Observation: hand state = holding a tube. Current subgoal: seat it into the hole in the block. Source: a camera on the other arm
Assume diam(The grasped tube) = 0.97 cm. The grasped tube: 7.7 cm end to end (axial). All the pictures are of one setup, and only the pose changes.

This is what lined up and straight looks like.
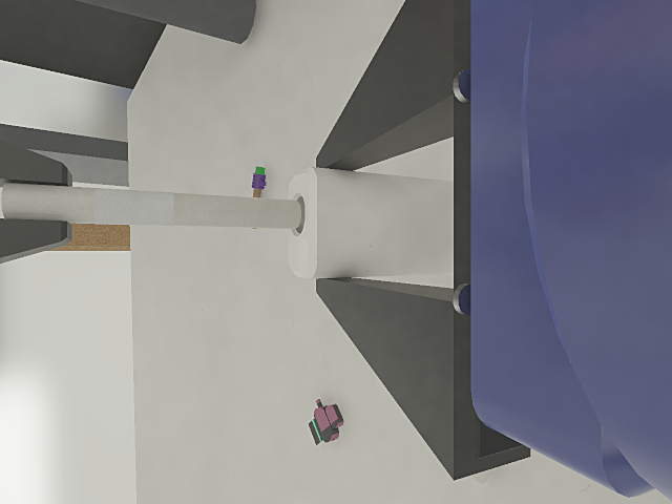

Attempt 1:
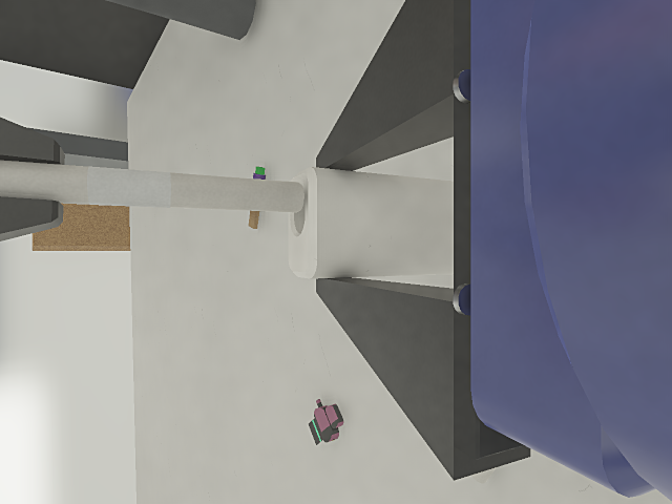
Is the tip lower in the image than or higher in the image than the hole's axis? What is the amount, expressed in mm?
5.6 mm higher
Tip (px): (299, 197)
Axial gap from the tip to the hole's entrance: 1.2 mm
